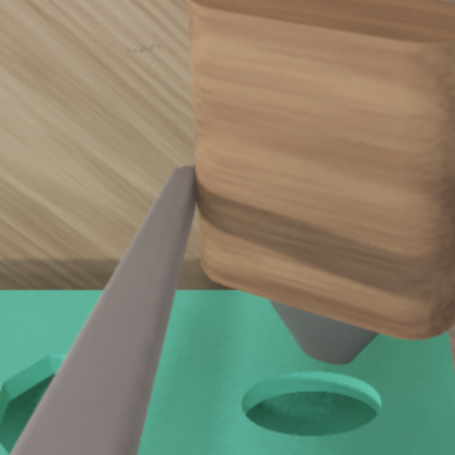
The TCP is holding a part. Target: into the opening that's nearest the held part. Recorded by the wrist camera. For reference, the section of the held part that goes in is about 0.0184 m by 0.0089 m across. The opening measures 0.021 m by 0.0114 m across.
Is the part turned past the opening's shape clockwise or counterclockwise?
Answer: clockwise
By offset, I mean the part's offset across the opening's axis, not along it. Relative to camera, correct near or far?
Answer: Near
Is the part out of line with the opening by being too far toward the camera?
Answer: No
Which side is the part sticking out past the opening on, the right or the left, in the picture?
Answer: right
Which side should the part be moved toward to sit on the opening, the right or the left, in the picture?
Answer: left
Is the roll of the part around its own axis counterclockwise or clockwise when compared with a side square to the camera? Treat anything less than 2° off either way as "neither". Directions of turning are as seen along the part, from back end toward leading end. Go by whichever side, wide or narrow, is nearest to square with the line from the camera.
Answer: Clockwise
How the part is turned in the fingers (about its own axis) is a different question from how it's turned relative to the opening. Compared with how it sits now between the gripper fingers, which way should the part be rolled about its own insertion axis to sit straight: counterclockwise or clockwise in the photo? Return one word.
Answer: counterclockwise
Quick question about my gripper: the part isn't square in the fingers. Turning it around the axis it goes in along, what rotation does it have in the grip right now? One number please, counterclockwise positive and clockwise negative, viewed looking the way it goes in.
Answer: -23°
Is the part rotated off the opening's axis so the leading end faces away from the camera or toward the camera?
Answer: Toward
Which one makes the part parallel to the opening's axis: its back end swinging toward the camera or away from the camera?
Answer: Toward
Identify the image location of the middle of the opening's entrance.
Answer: [311, 402]
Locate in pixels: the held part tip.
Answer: [326, 351]
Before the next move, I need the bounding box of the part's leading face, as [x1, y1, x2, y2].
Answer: [299, 339, 353, 364]
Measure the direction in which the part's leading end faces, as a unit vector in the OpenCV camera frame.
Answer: [0.00, 0.91, 0.42]
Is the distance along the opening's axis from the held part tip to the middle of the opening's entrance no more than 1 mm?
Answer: No
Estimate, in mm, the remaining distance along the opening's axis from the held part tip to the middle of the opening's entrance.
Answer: 6.4 mm
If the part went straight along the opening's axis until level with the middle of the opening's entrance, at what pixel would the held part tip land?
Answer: [326, 381]
